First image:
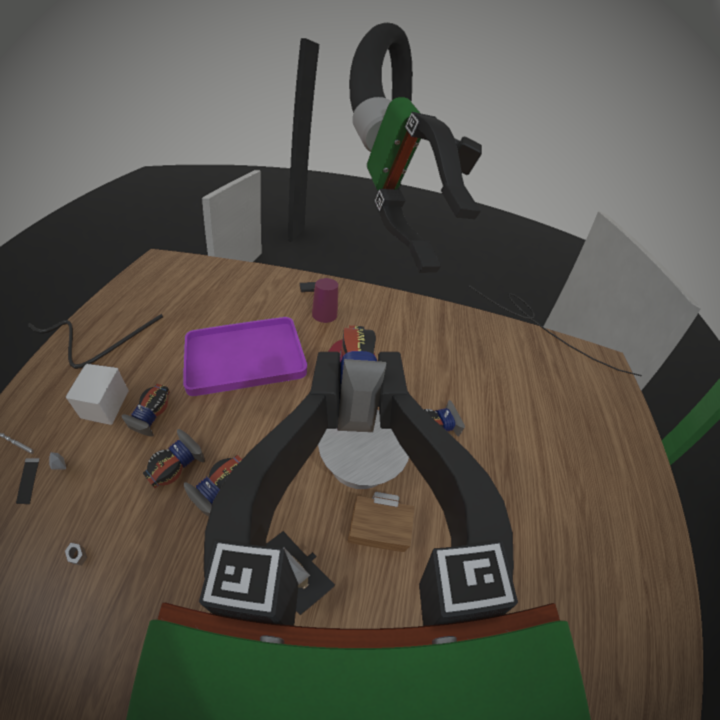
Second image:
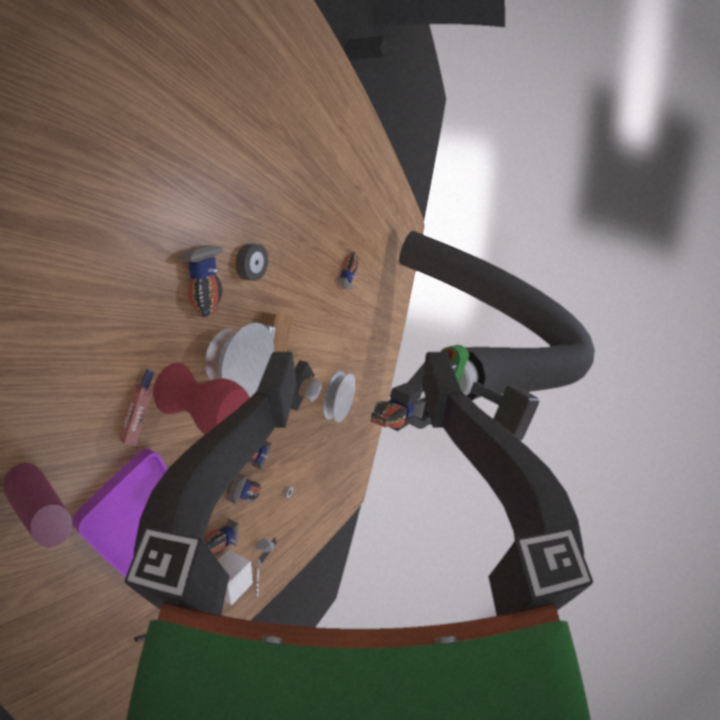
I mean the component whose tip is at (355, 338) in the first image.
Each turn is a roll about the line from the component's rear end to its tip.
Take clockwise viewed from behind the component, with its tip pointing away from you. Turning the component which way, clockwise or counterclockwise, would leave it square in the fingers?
counterclockwise
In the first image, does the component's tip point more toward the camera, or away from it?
away
